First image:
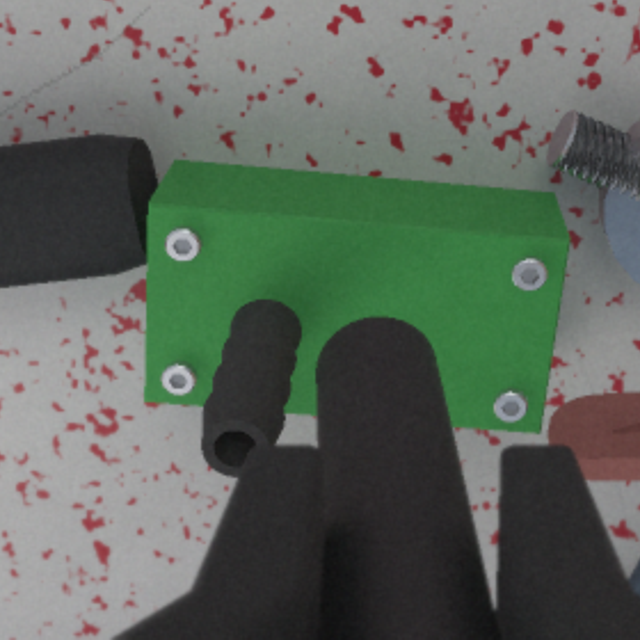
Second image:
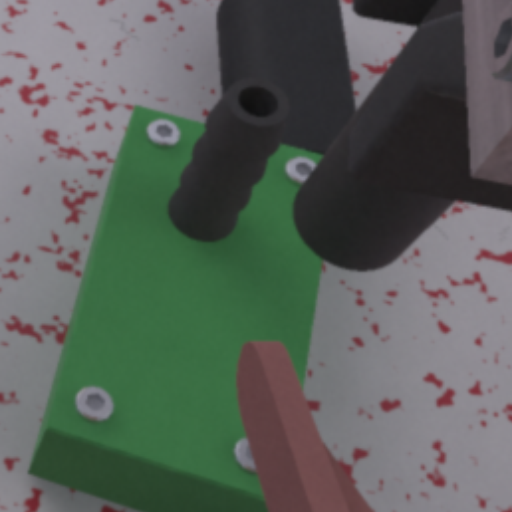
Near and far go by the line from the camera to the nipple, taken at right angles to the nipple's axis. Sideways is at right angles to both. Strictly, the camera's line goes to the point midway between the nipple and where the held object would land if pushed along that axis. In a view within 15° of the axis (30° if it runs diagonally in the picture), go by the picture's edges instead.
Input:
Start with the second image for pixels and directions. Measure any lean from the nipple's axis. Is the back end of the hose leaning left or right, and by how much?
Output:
Right, 3°
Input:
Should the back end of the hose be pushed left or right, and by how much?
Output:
Left, 3°
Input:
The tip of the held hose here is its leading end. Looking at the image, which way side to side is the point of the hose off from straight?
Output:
Left
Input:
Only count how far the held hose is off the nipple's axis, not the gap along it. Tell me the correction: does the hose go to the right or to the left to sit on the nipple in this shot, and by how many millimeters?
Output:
To the left, 17 millimeters
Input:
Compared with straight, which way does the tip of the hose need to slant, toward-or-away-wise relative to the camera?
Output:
Toward the camera
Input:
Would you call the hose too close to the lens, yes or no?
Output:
Yes
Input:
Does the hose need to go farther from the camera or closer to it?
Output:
Farther from the camera, by 12 mm.
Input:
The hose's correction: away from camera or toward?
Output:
Away from the camera.
